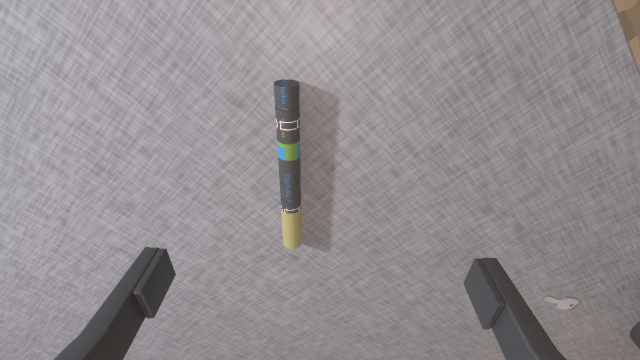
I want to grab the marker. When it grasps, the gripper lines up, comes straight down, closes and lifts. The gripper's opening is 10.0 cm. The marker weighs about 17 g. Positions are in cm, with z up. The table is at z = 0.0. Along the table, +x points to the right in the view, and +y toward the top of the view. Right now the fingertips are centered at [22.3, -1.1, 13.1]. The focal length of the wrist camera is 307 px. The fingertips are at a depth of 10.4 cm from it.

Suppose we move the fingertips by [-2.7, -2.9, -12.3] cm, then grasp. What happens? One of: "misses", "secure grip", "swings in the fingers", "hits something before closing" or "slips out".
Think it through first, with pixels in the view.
Open fingertips: [217, 155] and [354, 159]
Their height above the table: 0.7 cm
Way in: clear.
The fingers overlap it by 0.9 cm from their tips.
Width at the pads: 1.5 cm
Once gripped, the pads press on it head-on.
Weight: about 17 g
Center of mass: [289, 176], 1.7 cm horizontally from the middle of where it's gripped
The pads can hold that.
Answer: secure grip
